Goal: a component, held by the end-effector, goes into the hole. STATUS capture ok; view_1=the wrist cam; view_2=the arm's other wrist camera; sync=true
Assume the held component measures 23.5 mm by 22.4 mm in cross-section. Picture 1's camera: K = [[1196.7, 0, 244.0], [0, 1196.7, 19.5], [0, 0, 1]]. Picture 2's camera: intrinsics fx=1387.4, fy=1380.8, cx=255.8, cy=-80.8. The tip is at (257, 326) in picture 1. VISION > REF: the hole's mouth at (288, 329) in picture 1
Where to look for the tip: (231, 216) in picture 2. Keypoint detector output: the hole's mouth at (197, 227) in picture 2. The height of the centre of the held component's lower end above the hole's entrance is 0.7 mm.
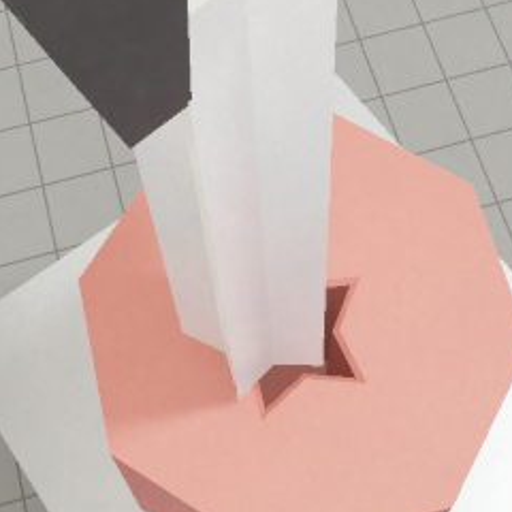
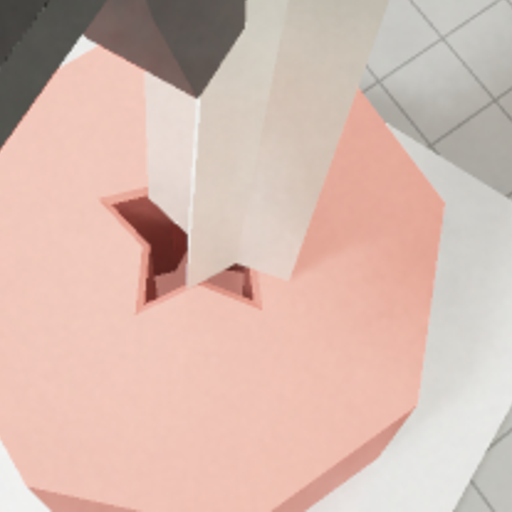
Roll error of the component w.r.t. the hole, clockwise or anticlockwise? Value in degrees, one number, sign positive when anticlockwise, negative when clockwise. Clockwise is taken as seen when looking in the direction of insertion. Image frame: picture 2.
+3
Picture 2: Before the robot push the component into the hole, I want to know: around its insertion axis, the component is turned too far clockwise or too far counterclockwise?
Too far counterclockwise
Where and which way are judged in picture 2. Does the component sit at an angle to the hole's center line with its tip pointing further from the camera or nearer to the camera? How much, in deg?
Further, 1 deg
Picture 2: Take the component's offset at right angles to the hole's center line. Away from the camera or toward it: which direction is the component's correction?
Toward the camera.
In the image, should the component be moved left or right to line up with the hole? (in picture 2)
Left
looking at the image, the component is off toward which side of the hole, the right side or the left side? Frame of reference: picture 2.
the right side
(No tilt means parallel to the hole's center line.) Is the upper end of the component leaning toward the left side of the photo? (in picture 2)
No
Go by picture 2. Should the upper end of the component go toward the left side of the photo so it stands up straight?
Yes
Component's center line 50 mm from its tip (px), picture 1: (244, 199)
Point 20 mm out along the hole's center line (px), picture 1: (290, 290)
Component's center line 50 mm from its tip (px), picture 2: (251, 98)
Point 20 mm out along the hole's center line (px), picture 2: (195, 184)
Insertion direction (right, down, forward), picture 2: [-0.02, 0.48, 0.88]
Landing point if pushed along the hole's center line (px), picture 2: (231, 217)
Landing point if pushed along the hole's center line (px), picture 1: (257, 327)
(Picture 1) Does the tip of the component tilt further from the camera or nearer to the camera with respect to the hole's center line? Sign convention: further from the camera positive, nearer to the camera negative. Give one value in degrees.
-2
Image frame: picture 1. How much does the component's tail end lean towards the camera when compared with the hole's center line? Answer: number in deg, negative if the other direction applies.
-2
